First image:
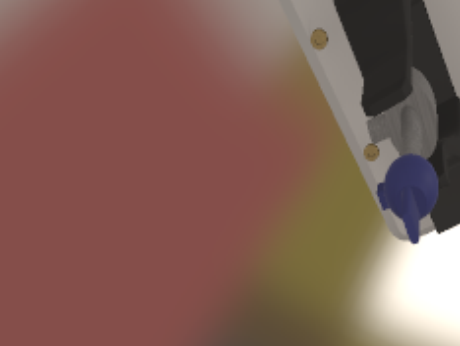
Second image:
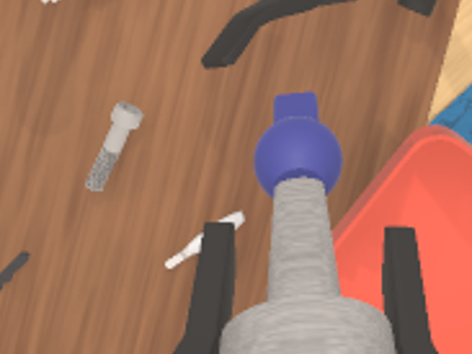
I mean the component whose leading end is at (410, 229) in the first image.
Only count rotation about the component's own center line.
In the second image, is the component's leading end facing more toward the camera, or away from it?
Away
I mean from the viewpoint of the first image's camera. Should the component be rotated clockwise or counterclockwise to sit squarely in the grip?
Counterclockwise
